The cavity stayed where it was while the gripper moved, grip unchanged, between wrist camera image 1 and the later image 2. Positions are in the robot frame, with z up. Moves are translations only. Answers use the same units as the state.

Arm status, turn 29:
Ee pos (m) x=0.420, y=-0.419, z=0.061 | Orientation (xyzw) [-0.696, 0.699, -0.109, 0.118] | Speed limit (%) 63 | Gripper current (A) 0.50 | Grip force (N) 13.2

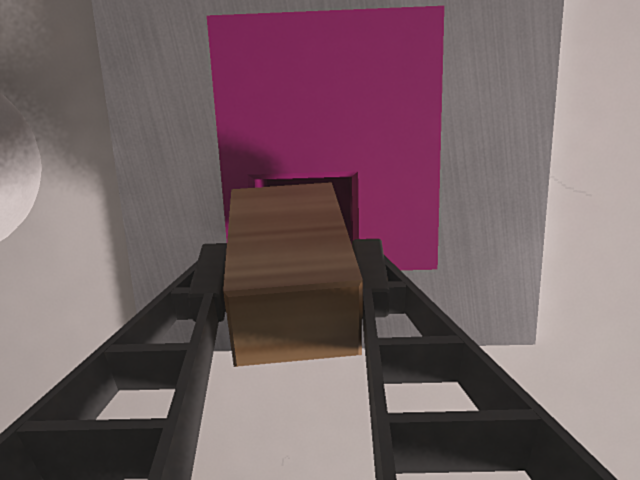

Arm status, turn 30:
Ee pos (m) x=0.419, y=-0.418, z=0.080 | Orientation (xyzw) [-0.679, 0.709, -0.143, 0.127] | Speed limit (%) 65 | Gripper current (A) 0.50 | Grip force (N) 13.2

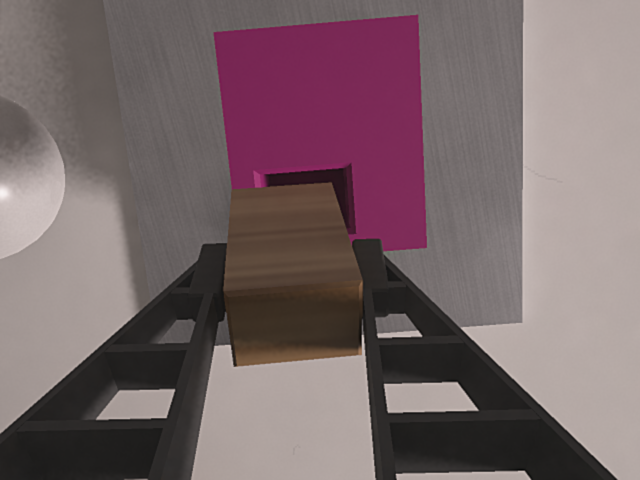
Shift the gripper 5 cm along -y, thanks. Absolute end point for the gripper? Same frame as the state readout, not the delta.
x=0.419, y=-0.468, z=0.080
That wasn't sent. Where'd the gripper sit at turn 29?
x=0.420, y=-0.419, z=0.061
